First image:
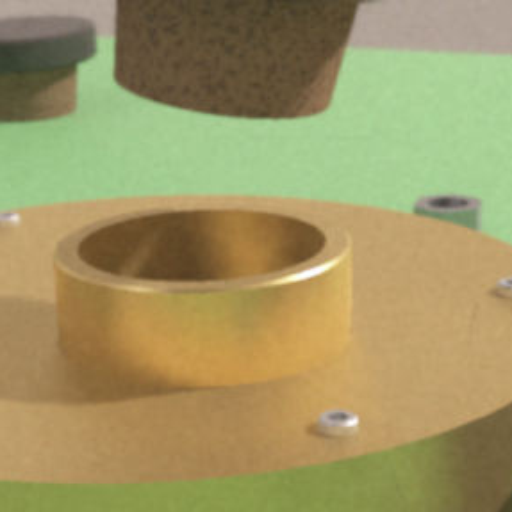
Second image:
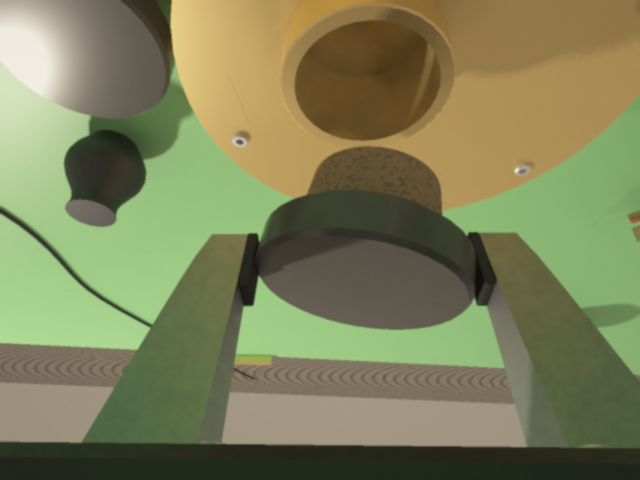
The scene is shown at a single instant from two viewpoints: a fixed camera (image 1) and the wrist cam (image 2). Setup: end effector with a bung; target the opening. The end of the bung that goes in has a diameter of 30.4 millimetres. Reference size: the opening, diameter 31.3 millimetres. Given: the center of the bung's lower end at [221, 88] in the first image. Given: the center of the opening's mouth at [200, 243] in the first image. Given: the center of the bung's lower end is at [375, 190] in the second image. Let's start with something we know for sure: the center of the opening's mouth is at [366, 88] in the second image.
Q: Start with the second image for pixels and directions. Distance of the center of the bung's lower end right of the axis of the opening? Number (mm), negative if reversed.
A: 0.5
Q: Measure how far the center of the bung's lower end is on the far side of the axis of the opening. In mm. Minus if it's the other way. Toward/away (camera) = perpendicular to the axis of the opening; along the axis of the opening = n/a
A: 14.2
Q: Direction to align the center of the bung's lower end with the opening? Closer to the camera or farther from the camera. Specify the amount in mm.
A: Closer, 14.2 mm
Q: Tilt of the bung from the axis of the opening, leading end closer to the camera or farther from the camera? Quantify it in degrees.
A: 0°
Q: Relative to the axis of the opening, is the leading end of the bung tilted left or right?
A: Right
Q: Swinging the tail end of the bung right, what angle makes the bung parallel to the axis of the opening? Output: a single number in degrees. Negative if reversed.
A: 10
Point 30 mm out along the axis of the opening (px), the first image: [193, 1]
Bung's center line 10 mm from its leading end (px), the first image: [233, 11]
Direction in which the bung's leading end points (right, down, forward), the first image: [-0.10, 0.89, 0.44]
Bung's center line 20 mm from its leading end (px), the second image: [362, 269]
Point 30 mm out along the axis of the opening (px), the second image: [373, 200]
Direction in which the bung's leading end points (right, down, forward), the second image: [0.19, -0.85, 0.49]
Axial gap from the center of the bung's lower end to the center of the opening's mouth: 16.6 mm
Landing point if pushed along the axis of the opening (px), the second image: [372, 136]
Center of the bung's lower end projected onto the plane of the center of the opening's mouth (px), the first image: [223, 212]
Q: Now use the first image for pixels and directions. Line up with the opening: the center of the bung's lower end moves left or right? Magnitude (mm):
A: Left, 3.1 mm
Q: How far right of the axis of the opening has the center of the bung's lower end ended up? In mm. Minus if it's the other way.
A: 3.1
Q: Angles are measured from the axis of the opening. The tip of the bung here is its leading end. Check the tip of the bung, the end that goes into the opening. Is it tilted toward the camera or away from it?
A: Away from it
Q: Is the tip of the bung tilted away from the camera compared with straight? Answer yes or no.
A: yes
